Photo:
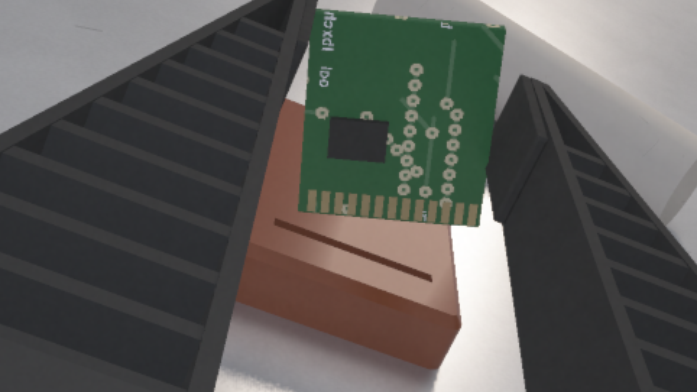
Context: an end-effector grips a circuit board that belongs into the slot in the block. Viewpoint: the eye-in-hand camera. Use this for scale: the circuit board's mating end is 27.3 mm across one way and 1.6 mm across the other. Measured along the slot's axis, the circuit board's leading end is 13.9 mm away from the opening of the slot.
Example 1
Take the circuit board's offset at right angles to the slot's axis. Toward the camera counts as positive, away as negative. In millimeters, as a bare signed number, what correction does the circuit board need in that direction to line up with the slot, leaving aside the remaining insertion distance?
-11.0

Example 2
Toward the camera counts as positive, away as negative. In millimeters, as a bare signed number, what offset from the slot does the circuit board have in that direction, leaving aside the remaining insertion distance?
11.0

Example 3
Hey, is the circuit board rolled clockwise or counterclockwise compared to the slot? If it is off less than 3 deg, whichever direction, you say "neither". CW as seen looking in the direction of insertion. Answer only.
neither

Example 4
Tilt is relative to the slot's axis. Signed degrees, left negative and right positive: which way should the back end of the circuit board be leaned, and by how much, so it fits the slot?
+17.5°

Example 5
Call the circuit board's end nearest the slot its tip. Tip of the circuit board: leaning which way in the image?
Right

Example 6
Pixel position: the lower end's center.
(388, 217)

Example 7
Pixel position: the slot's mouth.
(353, 250)

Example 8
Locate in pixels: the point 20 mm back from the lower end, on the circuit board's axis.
(401, 96)

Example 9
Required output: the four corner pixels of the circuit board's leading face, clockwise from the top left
(298, 207), (478, 223), (479, 228), (297, 212)

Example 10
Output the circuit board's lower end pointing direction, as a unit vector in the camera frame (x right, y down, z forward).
[-0.08, 0.93, 0.36]

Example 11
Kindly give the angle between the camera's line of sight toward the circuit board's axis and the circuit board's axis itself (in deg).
60.1

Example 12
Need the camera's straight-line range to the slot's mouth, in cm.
18.8 cm

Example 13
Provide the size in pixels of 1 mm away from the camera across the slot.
3.1

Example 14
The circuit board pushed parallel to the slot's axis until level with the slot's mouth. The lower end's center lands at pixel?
(353, 290)

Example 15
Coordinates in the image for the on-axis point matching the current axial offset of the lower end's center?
(387, 181)
